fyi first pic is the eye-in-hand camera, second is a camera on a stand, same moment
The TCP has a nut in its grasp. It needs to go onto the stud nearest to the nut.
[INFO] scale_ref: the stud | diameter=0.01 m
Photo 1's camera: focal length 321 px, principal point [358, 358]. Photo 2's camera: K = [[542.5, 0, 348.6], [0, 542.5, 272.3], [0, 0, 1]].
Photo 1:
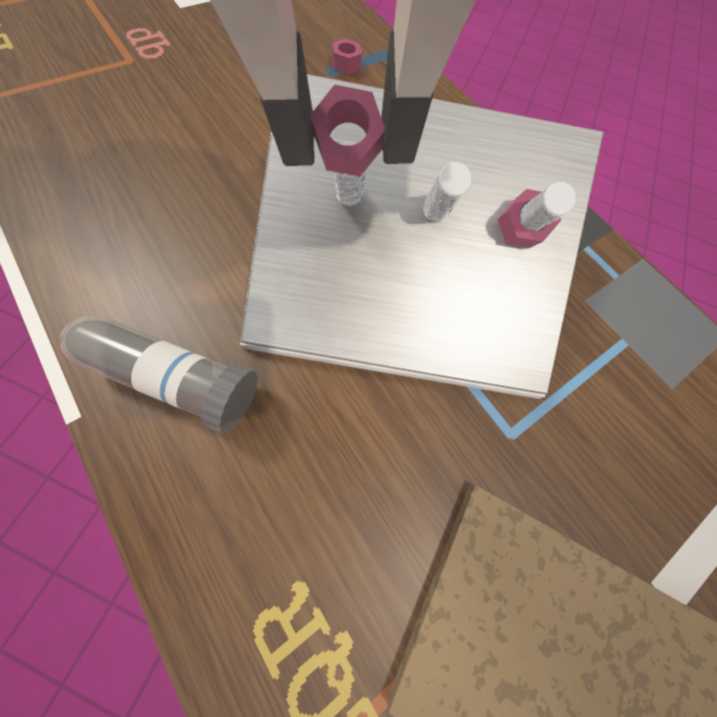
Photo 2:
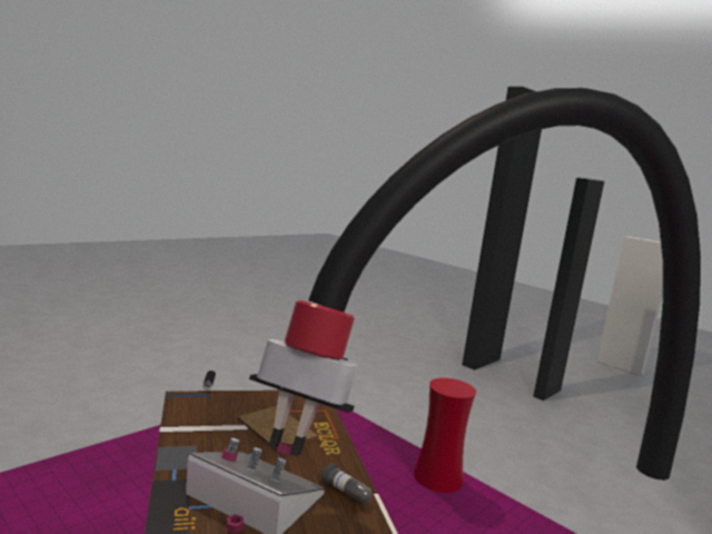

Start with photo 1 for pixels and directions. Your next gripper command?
It's lined up and straight, so guide it straight on.
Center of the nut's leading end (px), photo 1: [348, 143]
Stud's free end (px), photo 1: [349, 158]
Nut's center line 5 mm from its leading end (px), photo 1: [348, 131]
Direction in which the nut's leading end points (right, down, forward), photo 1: [-0.01, -0.07, 1.00]
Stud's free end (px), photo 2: [281, 459]
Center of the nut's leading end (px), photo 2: [284, 452]
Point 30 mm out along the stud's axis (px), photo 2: [290, 431]
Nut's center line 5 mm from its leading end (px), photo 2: [285, 447]
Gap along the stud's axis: 7.4 mm
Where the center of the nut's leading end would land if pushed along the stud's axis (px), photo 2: [281, 459]
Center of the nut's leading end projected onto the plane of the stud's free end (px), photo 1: [348, 158]
